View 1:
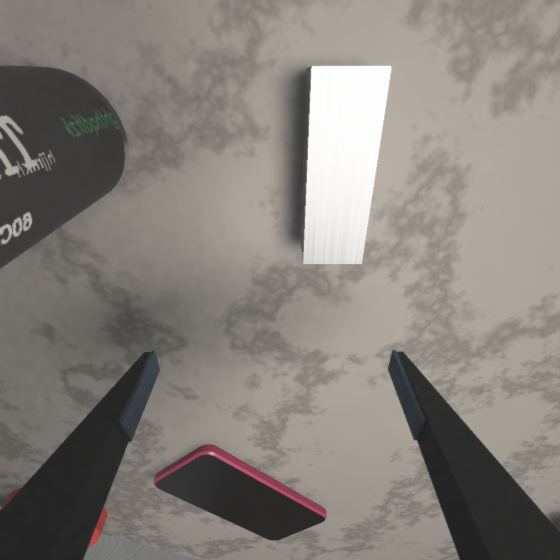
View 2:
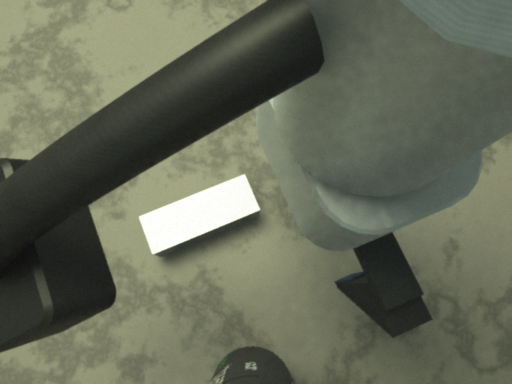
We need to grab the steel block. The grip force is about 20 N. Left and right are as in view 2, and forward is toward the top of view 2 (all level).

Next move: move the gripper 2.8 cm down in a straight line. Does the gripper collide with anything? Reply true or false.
false
